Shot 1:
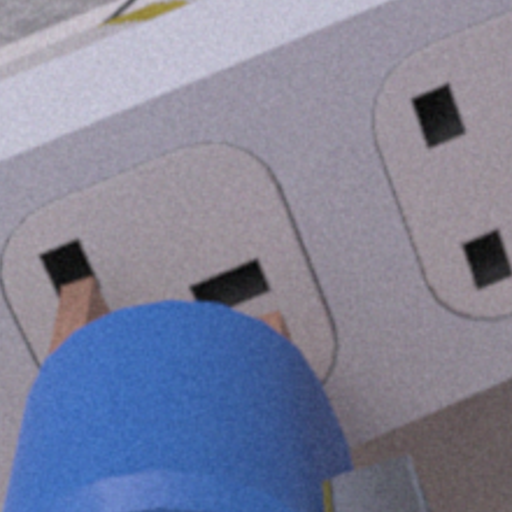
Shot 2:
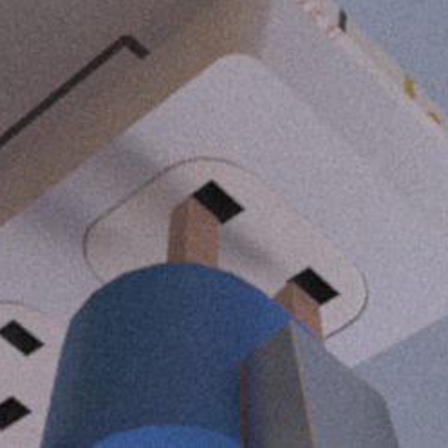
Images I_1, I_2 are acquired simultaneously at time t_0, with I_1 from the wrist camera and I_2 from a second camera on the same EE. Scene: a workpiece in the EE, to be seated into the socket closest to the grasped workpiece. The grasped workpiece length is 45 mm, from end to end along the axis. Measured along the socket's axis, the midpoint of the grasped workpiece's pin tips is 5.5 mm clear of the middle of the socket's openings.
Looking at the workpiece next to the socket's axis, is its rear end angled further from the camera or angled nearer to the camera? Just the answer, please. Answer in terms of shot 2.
Nearer
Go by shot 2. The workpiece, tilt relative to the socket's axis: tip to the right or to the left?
Left
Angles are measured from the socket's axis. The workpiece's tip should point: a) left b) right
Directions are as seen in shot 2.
b
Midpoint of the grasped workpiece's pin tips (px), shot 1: [196, 348]
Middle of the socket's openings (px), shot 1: [174, 312]
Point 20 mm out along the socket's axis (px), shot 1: [199, 411]
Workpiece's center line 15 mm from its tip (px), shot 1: [192, 434]
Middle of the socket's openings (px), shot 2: [223, 273]
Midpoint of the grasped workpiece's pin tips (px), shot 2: [203, 292]
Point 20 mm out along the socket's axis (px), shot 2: [204, 372]
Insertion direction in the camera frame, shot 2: [0.14, -0.45, 0.88]
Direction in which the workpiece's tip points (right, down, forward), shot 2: [0.00, -0.34, 0.94]
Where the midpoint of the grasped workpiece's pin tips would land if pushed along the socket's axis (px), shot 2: [208, 267]
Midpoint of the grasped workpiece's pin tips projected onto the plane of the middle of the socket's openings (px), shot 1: [189, 323]
